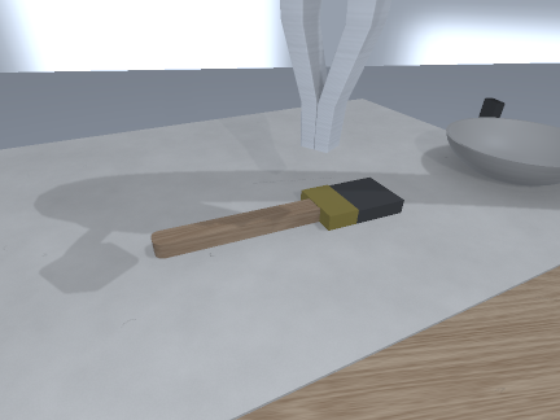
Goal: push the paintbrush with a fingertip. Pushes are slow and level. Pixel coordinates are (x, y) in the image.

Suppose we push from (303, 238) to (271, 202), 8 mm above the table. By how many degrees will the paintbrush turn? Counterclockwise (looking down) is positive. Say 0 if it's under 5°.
-28
